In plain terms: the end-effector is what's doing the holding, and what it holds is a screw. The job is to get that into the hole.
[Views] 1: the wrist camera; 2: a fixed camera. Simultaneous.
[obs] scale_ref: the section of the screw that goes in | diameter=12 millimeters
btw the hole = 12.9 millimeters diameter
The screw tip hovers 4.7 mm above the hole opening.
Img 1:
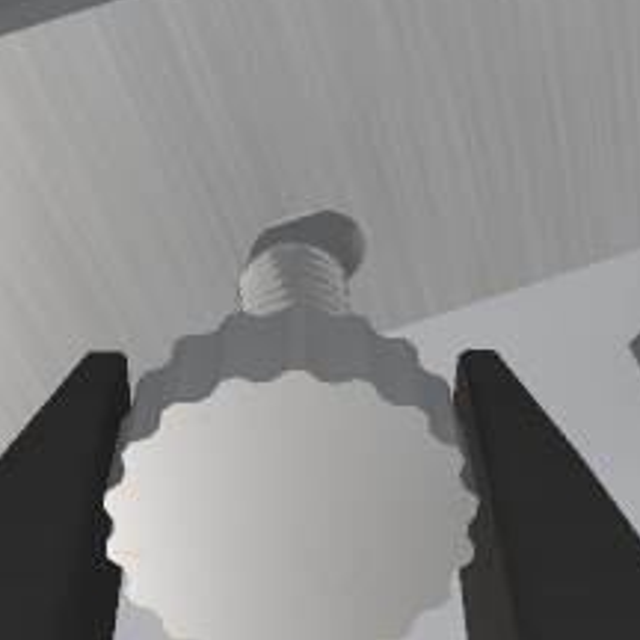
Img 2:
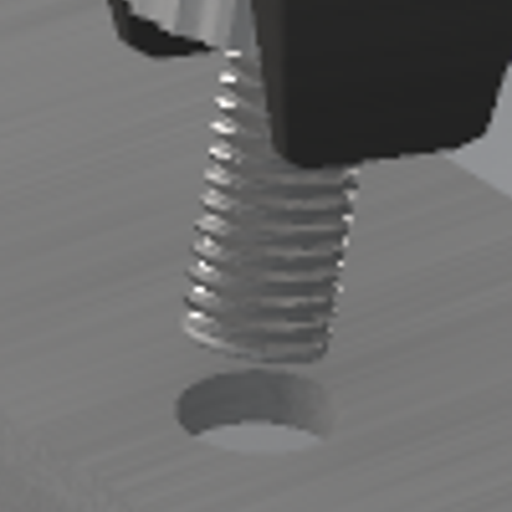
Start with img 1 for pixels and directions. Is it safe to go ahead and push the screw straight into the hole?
Not yet. Swing the screw's rear end 7.2° right and 15.0° away from the camera, pivoting on its tip. Move the screw 2.4 mm right and 0.7 mm away from the camera. Then slide it straight in.
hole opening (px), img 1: (308, 254)
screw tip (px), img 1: (293, 286)
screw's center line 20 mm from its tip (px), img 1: (292, 412)
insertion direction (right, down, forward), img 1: [-0.19, -0.54, 0.82]
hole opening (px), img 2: (259, 411)
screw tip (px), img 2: (252, 342)
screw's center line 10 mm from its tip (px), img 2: (275, 216)
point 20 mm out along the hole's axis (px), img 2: (265, 180)
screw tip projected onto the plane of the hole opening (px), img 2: (251, 395)
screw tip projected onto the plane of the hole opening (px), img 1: (286, 255)
